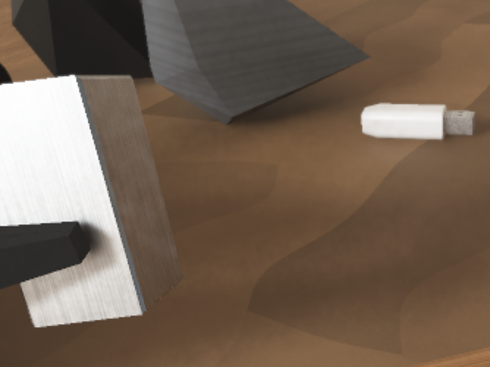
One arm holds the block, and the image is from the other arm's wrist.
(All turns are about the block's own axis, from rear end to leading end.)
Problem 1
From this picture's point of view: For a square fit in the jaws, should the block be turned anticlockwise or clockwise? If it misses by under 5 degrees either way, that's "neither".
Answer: Anticlockwise

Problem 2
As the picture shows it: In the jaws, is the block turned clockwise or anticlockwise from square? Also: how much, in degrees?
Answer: 16 degrees clockwise

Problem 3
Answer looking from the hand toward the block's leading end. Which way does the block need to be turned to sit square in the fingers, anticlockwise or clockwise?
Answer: Clockwise
